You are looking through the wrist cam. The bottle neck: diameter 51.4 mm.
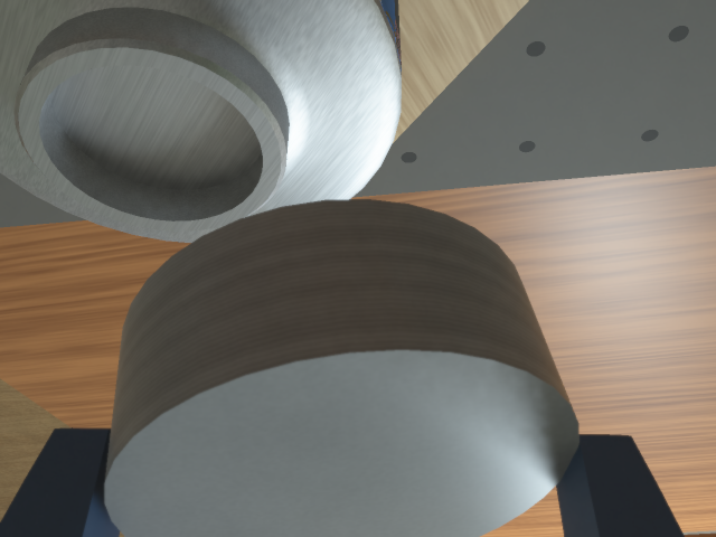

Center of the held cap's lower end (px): [330, 347]
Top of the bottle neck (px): [154, 153]
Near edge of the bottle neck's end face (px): [154, 51]
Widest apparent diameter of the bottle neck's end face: 268 px
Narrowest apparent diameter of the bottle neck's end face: 173 px
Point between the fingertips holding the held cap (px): [344, 446]
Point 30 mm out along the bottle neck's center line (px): [123, 280]
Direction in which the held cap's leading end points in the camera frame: [-0.14, -0.73, 0.67]
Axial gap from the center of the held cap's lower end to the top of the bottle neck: 48.3 mm
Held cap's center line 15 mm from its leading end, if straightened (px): [327, 449]
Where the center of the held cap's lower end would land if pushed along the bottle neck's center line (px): [337, 114]
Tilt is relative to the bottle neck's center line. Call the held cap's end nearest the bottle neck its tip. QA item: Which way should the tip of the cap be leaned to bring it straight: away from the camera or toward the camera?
The tip should be leaned 9° toward the camera.
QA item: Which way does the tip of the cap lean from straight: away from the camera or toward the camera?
The tip leans 9° away from the camera.
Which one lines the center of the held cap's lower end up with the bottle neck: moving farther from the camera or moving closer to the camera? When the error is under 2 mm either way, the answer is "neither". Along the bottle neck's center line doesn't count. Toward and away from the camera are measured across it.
Farther
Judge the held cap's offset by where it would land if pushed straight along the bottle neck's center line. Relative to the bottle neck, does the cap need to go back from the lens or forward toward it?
Back from the lens, 18.3 mm.
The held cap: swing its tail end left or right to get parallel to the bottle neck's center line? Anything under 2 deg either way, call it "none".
Left
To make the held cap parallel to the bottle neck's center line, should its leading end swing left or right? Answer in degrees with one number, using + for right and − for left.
+6
